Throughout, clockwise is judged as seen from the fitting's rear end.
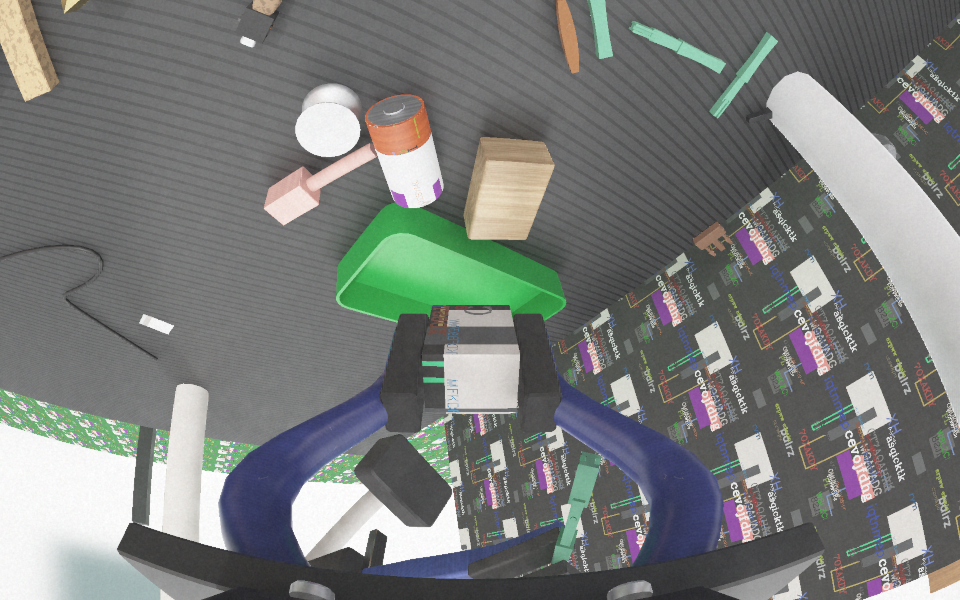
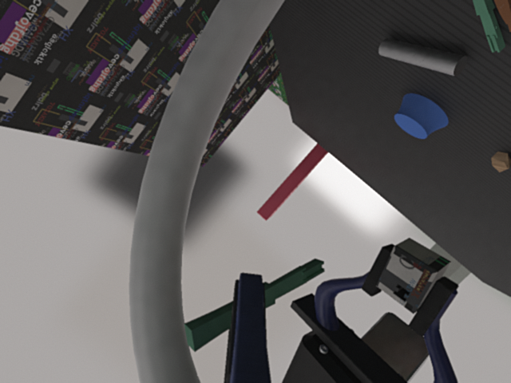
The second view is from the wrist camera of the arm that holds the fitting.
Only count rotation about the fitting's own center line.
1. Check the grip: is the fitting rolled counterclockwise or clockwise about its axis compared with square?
Counterclockwise

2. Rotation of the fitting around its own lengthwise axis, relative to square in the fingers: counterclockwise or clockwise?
Counterclockwise
